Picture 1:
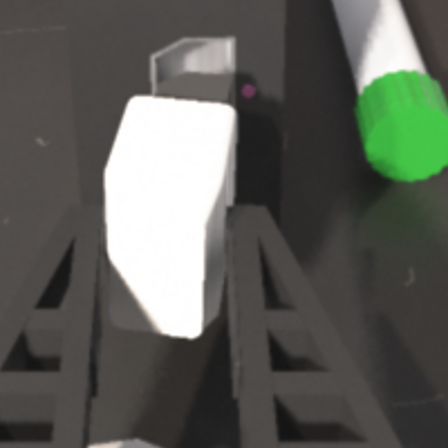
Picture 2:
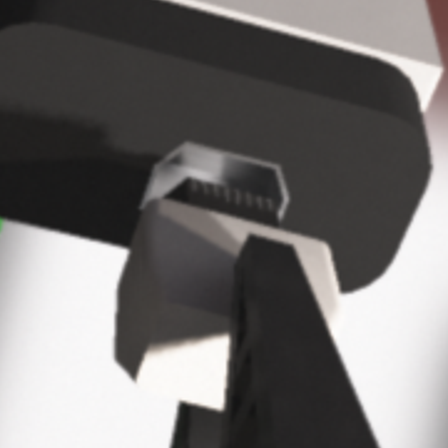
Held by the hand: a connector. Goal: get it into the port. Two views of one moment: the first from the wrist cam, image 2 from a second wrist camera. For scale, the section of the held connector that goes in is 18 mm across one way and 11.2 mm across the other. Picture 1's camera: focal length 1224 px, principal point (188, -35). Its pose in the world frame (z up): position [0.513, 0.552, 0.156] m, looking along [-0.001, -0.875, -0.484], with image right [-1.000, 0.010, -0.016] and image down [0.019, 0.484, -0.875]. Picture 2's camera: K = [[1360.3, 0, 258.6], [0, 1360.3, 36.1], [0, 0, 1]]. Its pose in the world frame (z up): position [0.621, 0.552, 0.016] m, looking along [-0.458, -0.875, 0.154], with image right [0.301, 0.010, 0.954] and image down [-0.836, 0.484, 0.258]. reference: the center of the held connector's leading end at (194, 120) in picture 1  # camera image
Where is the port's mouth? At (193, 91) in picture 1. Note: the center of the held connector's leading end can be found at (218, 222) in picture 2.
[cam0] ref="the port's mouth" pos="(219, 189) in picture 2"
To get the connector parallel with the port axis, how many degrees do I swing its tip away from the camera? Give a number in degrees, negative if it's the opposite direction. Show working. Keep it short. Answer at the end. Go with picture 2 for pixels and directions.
Tip at (218, 222)
20 mm back along its center line: (225, 299)
If it were straight, that would be at (216, 319)
The difference has a component of 18.8 px closer to the camera
At about 6.29 px/mm, that's 18.8 / 6.29 = 3.0 mm
Its back end leans asin(3.0 / 20) = 9° that way, so its tip points farther from the camera
=> -9
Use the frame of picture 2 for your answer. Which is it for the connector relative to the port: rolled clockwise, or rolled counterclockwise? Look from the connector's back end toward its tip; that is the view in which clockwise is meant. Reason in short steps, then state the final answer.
Across its tip, its midline runs from (156, 205) to (280, 239)
Matched to the port, that would run from (155, 207) to (281, 237)
So it's rolled about 2° clockwise
=> clockwise
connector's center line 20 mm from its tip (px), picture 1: (173, 205)
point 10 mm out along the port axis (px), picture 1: (194, 129)
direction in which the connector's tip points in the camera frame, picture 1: [0.15, -0.47, 0.87]
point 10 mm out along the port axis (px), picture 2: (218, 232)
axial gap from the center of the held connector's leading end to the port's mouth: 7.6 mm
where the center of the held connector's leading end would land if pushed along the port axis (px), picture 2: (219, 190)
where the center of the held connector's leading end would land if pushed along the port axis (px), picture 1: (193, 91)
